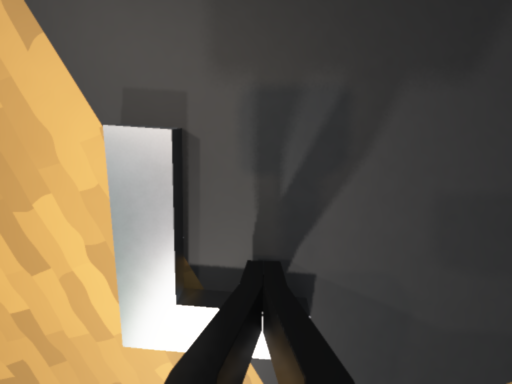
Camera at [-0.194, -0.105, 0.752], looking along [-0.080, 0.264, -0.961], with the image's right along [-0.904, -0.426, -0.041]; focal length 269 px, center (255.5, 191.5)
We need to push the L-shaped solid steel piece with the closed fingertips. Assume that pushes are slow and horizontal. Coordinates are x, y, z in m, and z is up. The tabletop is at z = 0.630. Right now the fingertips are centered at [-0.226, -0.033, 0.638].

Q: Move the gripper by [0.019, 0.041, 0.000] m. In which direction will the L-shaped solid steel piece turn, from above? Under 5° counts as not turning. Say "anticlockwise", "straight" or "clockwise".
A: clockwise
